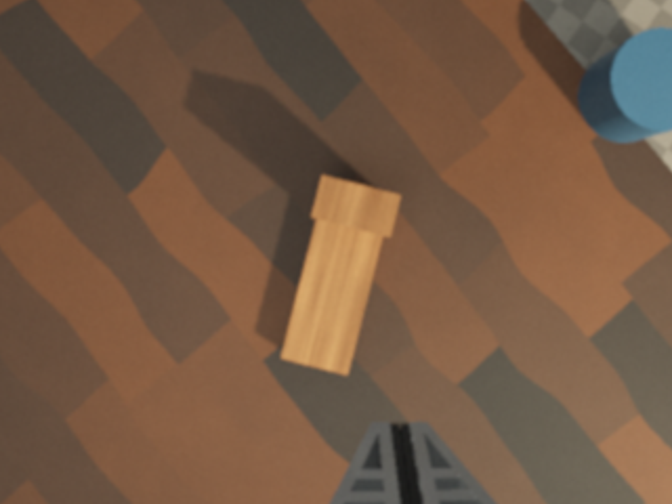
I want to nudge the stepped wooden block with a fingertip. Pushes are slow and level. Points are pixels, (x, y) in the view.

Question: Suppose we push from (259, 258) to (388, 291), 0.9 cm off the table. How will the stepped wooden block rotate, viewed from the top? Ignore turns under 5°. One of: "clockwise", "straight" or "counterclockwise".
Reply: counterclockwise
